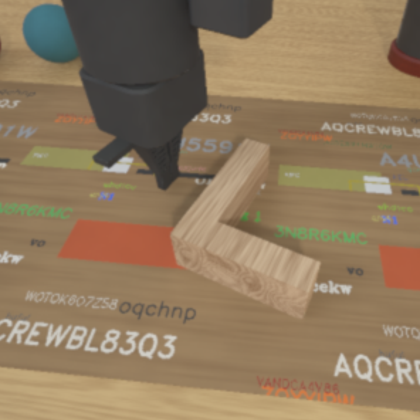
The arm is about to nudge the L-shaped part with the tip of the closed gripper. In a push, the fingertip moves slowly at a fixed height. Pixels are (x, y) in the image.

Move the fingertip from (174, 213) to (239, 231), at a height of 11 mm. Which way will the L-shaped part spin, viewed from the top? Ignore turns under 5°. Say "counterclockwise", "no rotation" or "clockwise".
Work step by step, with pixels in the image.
In the image, it goes mostly right.
The center of mass is at (238, 225). Projected to the push's height, it's at (238, 231).
The push's line passes through the center of mass.
Pushing right, through the center of mass, slides it with almost no turn.
Answer: no rotation
